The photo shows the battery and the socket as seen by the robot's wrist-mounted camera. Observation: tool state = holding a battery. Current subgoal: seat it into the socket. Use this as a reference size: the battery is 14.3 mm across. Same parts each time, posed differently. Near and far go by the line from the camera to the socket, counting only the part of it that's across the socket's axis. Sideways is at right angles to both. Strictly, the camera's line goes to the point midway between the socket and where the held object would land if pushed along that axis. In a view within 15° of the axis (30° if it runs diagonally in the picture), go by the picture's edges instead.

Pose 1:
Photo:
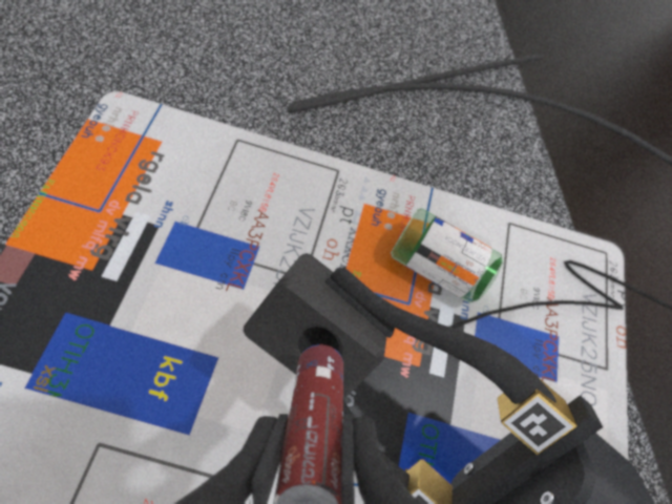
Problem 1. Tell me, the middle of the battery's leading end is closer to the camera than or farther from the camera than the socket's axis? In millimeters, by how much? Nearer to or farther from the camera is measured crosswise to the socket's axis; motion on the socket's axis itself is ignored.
3.1 mm closer
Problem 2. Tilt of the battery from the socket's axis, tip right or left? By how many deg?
9° left
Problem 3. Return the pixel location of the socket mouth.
(317, 348)
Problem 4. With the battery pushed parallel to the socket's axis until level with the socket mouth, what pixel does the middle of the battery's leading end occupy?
(328, 344)

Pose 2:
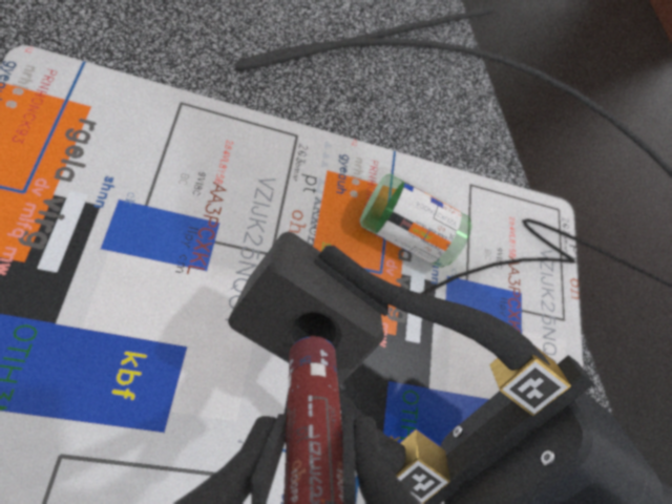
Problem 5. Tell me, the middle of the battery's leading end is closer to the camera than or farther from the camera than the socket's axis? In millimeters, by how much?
2.7 mm farther
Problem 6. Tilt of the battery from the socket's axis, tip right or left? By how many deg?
6° left
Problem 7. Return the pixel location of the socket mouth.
(313, 334)
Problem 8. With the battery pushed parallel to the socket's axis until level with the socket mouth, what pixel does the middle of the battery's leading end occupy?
(313, 341)

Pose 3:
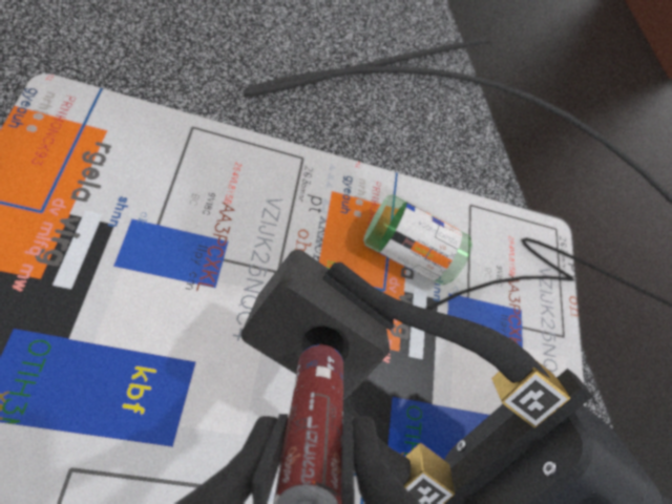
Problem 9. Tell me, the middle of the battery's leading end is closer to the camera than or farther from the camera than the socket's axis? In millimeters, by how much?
0.0 mm
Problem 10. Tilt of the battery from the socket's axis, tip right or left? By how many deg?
0°
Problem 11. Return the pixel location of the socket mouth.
(322, 347)
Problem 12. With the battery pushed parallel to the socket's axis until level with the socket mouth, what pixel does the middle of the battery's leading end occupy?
(322, 347)

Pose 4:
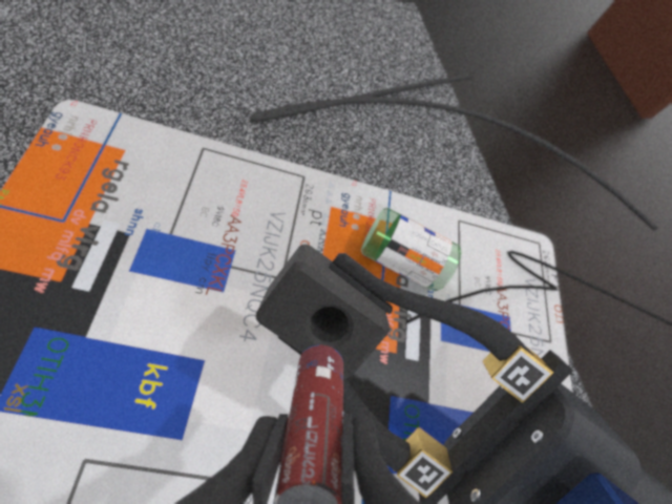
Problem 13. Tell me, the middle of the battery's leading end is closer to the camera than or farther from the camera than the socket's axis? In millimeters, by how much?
1.1 mm farther
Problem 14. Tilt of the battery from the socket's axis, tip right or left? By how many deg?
1° right
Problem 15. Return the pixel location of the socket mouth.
(329, 326)
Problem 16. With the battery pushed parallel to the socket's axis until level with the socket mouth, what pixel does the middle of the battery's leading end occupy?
(323, 328)
